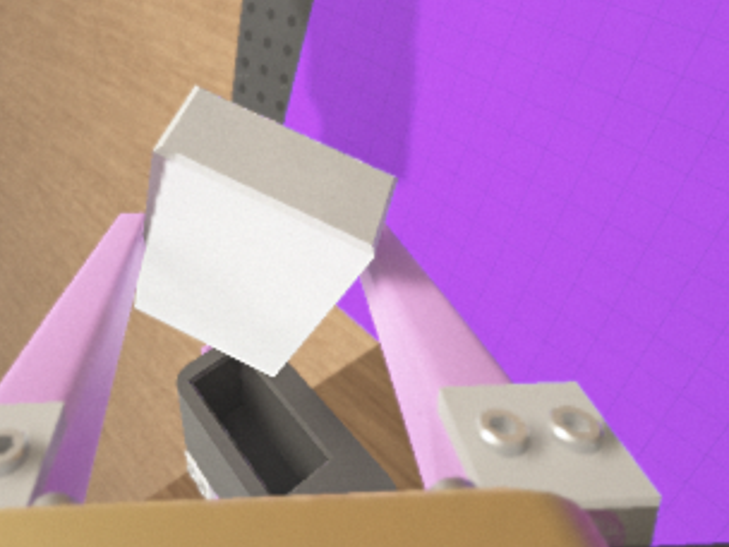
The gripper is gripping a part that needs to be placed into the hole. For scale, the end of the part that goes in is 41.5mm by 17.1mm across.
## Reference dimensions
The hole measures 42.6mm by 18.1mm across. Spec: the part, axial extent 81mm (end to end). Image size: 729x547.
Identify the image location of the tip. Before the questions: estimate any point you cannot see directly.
(215, 314)
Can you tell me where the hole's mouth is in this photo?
(257, 417)
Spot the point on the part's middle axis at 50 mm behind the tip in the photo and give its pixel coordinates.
(248, 237)
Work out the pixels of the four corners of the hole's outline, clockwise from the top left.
(192, 380), (240, 349), (328, 457), (277, 499)
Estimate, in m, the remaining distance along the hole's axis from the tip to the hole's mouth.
0.034 m
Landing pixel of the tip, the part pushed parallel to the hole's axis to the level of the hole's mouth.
(221, 386)
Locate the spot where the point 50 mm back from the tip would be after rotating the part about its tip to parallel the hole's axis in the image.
(204, 176)
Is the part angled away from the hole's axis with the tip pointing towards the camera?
No
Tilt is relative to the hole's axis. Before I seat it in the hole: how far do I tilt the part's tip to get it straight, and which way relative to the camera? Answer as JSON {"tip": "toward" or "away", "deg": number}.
{"tip": "toward", "deg": 19.8}
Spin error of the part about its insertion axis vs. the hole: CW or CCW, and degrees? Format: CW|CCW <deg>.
CCW 32.2
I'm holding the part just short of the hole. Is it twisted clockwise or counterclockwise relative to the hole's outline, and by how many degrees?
Counterclockwise, 32.2 degrees.
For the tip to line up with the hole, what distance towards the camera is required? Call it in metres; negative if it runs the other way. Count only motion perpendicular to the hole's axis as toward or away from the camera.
0.010
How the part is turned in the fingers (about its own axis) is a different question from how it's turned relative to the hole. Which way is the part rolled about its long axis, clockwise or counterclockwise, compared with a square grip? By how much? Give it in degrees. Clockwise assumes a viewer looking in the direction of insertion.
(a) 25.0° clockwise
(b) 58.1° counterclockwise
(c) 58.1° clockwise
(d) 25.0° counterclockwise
a
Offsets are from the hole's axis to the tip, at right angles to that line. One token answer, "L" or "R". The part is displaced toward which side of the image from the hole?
L
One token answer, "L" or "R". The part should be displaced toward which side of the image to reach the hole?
R
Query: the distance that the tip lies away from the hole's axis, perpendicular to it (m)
0.015 m
